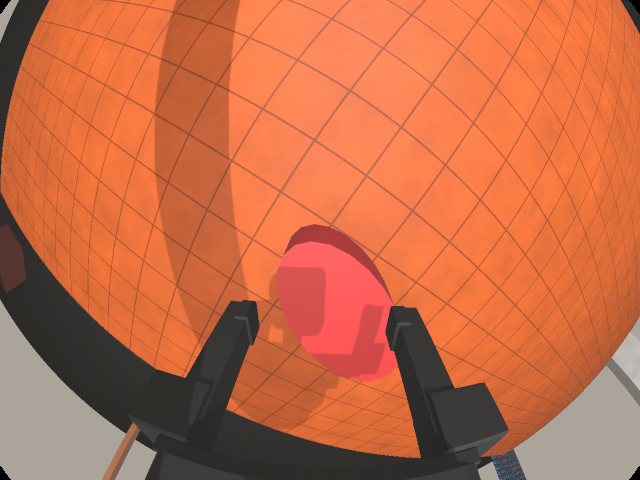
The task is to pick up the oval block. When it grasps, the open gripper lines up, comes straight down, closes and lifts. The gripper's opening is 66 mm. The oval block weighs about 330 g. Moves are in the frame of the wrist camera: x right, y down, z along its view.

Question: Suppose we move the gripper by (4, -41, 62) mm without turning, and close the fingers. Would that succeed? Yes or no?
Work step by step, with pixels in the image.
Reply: Open fingertips: (283, 236) and (372, 239)
Their height above the table: 14 mm
Way in: clear.
The fingers overlap it by 26 mm from their tips.
They meet a corner or a slope.
That's too steep for friction to hold.
Answer: No

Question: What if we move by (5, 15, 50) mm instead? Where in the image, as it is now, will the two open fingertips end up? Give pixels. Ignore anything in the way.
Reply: (282, 313) and (374, 316)

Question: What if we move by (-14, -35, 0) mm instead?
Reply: (230, 245) and (362, 250)

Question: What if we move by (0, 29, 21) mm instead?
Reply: (269, 347) and (375, 351)

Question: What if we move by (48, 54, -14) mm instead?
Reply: (350, 416) and (461, 403)

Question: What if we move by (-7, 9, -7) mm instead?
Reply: (243, 335) and (377, 342)

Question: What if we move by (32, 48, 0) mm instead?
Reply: (320, 393) and (430, 388)

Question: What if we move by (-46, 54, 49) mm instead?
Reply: (221, 357) and (304, 366)

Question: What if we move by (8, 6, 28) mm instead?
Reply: (282, 311) and (387, 313)
